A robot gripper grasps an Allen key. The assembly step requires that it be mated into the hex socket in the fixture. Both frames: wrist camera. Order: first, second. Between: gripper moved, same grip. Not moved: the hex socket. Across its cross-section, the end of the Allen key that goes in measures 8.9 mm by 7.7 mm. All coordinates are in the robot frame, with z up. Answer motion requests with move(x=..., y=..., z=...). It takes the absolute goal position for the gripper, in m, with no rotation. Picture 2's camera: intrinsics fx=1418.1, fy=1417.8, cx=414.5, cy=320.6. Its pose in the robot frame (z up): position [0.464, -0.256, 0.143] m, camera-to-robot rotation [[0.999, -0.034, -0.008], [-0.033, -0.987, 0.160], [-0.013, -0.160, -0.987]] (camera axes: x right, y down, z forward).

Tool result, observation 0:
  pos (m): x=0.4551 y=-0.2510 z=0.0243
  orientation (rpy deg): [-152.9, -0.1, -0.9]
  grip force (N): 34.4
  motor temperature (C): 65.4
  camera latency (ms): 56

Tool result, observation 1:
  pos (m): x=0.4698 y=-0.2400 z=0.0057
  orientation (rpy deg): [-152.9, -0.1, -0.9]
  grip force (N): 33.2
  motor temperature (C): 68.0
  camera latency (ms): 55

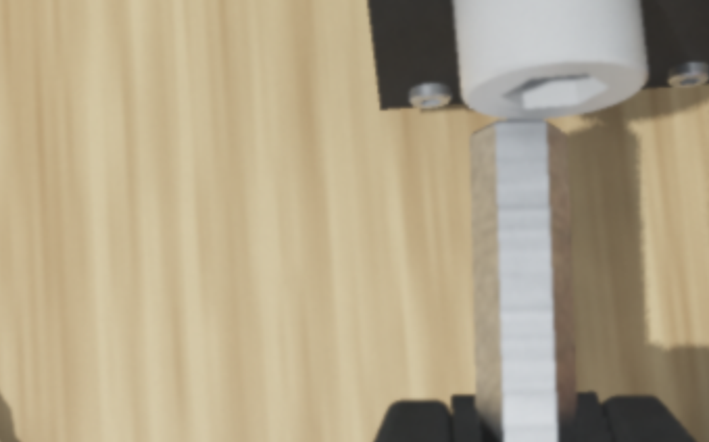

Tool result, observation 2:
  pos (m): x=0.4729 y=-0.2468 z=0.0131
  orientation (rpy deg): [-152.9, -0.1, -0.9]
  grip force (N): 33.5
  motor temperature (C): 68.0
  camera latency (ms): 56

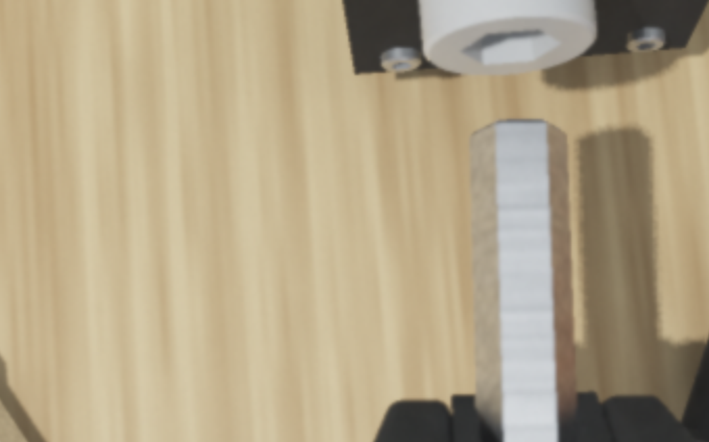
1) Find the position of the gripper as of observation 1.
x=0.4698 y=-0.2400 z=0.0057
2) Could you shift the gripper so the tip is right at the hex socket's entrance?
move(x=0.4724, y=-0.2395, z=0.0147)
